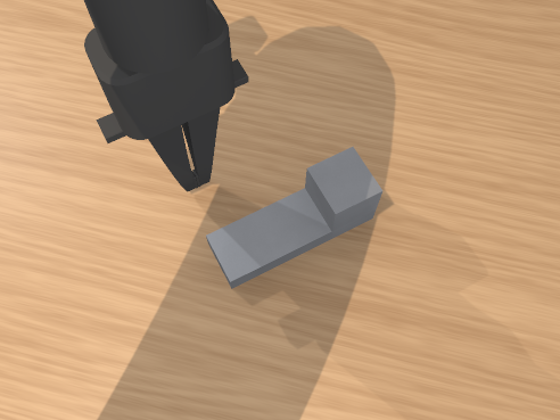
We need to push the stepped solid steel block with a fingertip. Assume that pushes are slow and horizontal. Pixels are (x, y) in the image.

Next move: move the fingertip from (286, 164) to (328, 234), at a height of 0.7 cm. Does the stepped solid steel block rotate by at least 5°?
Yes
